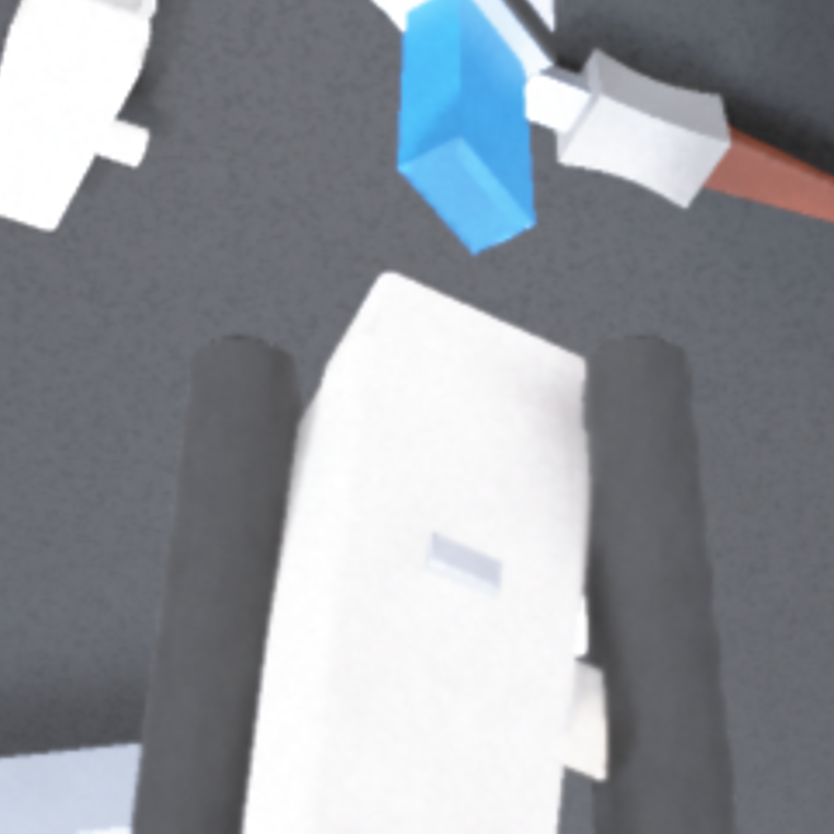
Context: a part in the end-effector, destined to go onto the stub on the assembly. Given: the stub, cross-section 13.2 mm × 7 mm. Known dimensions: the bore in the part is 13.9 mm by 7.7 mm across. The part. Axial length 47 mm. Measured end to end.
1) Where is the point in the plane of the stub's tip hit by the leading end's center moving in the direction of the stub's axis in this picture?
[455, 155]

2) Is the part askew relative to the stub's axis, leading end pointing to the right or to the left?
right

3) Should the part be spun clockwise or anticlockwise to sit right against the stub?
clockwise

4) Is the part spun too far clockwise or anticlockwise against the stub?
anticlockwise

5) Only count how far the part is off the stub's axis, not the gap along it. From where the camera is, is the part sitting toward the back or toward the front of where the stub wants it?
front

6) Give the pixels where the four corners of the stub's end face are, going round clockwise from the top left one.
[414, 178], [456, 157], [518, 230], [477, 250]

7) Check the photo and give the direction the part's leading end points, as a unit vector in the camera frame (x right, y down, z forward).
[0.07, -0.45, 0.89]

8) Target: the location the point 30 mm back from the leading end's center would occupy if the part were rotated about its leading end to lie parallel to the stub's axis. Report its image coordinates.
[455, 712]

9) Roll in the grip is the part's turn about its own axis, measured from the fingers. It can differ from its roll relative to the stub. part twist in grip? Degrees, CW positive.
+27°

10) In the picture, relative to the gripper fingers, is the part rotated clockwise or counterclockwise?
It's rotated clockwise.

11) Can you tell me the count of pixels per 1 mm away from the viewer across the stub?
8.0

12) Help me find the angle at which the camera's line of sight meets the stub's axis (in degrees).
41 deg

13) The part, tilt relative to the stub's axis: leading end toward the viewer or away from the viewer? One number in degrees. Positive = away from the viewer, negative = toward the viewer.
7

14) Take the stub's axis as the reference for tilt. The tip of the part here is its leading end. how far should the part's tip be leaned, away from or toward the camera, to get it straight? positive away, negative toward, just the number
-7°

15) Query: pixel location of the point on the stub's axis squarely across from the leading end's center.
[469, 417]

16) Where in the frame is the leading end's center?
[455, 365]
